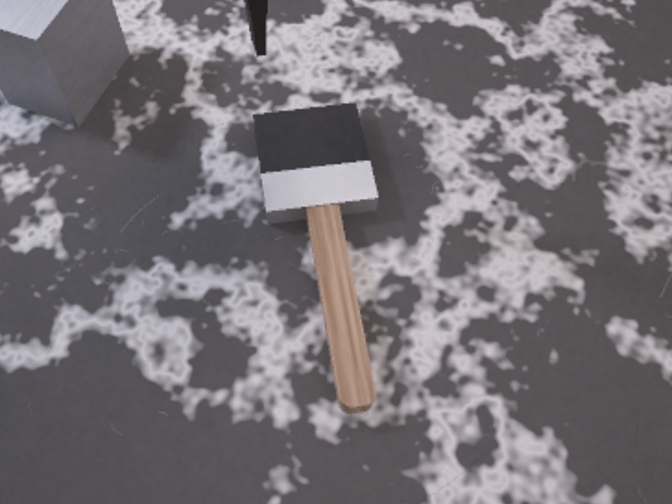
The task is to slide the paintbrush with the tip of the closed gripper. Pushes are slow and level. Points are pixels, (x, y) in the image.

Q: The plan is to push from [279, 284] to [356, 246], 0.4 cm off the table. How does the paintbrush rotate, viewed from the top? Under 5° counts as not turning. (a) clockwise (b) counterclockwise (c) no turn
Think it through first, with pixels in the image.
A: In the image, it goes mostly right.
The center of mass is at [321, 207].
The push's line passes below the center of mass.
Pushing right, below the center of mass, turns it counterclockwise.
Answer: b
